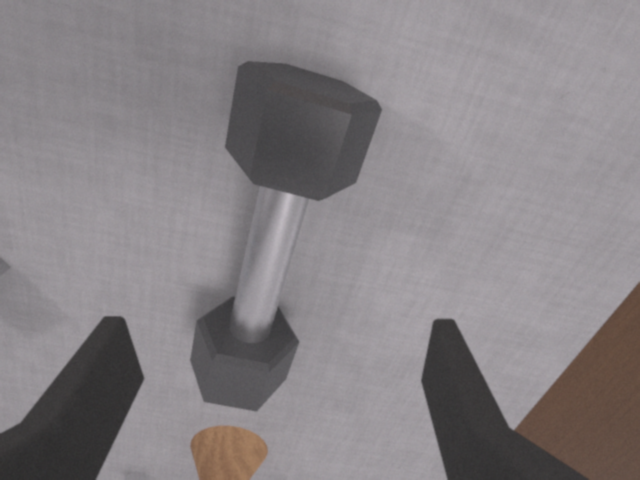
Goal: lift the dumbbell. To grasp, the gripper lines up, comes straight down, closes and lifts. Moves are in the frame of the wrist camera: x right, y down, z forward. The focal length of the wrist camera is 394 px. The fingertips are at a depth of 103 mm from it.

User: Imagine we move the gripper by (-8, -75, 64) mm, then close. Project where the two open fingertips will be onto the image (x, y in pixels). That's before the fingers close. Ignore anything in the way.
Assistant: (188, 131) and (367, 132)

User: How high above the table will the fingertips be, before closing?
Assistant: 31 mm

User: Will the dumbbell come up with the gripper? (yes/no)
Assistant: no
